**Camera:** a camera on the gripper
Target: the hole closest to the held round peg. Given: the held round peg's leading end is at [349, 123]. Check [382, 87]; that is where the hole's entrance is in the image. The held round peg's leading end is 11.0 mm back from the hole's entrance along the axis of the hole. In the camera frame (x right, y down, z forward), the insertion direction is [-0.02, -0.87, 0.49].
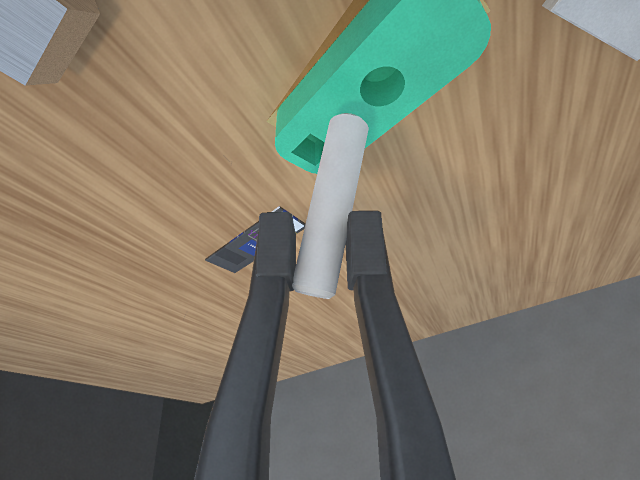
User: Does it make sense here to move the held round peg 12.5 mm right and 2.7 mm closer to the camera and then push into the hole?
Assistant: Not yet. Tilt the held round peg's back end 16° right and 12° closer to the camera, pivoting on its tip. Then make that move, and push it straight in.
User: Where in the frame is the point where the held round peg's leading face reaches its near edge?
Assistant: [346, 113]
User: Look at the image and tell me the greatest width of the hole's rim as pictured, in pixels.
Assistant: 47
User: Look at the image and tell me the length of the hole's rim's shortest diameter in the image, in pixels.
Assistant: 38
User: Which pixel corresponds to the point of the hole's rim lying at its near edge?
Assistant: [380, 67]
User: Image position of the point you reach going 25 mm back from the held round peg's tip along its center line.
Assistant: [335, 189]
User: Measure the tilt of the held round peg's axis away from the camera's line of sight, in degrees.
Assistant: 56
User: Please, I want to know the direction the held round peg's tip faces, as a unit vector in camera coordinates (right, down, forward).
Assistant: [0.21, -0.95, 0.24]
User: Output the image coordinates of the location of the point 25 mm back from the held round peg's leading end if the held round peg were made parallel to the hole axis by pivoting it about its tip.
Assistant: [354, 180]
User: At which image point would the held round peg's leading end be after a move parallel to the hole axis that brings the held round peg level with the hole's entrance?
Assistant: [347, 101]
